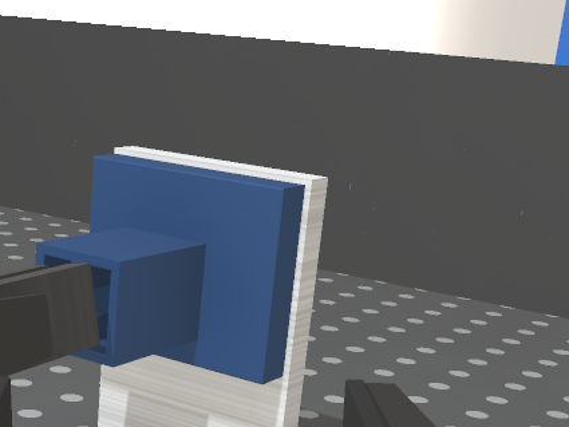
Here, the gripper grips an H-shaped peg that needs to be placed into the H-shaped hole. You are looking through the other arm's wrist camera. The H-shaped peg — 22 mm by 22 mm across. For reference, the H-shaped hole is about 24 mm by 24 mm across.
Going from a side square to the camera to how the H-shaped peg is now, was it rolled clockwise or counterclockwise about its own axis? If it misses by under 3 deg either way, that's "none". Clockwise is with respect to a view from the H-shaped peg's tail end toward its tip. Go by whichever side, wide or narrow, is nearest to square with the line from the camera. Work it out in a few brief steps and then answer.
Across its tip, its midline runs from x=61, y=268 to x=70, y=339
Square to the camera, that would run from x=55, y=268 to x=75, y=338
So it's rolled about 11° clockwise
Answer: clockwise
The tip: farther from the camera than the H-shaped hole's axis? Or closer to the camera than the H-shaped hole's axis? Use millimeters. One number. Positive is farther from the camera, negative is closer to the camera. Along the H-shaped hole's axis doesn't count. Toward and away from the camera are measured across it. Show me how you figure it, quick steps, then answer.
Tip at x=65, y=303, H-shaped hole at x=74, y=304
Gap along the axis ≈ 9.8 mm
Pushed straight in, it lands at x=88, y=298
Its miss has a component of 15.3 px closer to the camera
Scale that way ≈ 2.69 px/mm
Offset = 15.3 / 2.69 = 5.7 mm
Answer: -5.7
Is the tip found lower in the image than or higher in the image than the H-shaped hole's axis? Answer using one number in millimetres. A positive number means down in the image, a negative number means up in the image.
-0.7
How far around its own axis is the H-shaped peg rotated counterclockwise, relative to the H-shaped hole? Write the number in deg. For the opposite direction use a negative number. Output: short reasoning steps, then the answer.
Across its tip, its midline runs from x=61, y=268 to x=70, y=339
Matched to the H-shaped hole, that would run from x=67, y=268 to x=64, y=338
So it's rolled about 12° counterclockwise
Answer: 12
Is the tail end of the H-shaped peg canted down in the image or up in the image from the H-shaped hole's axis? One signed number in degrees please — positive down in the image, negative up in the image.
1
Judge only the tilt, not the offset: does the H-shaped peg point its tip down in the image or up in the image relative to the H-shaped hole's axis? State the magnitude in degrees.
up, 1 deg
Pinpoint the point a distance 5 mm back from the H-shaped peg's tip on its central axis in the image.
x=54, y=307
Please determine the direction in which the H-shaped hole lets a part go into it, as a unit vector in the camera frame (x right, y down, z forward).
[0.59, -0.23, 0.78]
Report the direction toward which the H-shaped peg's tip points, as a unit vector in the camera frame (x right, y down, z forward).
[0.56, -0.25, 0.79]
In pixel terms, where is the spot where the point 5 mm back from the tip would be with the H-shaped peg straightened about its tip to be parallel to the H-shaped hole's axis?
x=53, y=306
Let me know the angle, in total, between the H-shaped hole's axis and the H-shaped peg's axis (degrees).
2 deg
